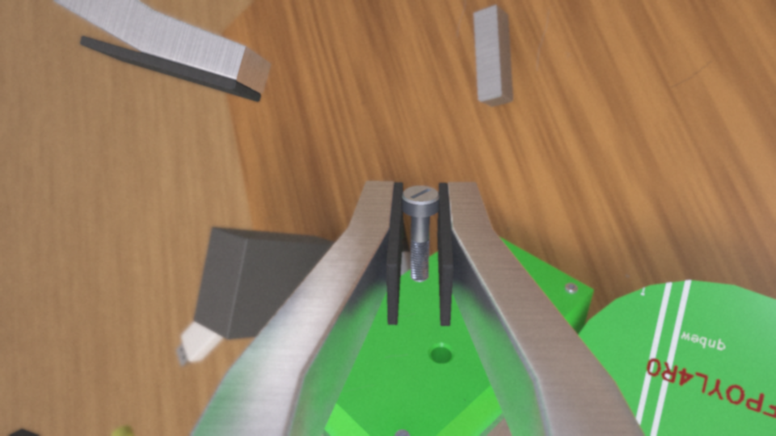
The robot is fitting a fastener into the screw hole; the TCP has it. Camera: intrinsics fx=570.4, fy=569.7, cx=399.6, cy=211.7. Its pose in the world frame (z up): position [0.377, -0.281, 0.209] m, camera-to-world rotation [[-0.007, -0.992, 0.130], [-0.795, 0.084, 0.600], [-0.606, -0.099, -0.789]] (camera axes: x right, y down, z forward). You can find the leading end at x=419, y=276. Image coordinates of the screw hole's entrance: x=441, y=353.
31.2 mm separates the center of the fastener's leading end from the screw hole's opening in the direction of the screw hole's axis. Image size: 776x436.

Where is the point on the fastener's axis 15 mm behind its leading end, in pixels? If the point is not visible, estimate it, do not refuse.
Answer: x=420, y=229

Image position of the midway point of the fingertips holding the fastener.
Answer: x=420, y=208

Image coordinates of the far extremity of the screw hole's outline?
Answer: x=441, y=344

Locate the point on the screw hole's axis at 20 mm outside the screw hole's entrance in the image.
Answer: x=443, y=306

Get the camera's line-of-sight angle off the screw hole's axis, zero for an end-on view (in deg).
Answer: 40

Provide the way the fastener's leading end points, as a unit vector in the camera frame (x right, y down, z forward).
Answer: [0.01, 0.87, 0.50]

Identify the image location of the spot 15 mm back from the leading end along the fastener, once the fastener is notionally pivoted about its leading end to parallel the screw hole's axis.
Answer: x=420, y=233

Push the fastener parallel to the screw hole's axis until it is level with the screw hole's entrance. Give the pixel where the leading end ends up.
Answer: x=418, y=353

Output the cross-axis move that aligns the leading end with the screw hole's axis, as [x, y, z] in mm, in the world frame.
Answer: [0.0, -5.5, -4.1]

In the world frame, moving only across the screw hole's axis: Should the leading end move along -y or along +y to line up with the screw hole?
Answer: -y

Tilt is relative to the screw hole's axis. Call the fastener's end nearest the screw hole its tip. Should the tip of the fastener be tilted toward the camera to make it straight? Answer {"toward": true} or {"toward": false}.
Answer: {"toward": false}

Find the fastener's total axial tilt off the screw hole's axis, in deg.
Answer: 6

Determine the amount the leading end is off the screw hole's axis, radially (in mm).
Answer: 6.9
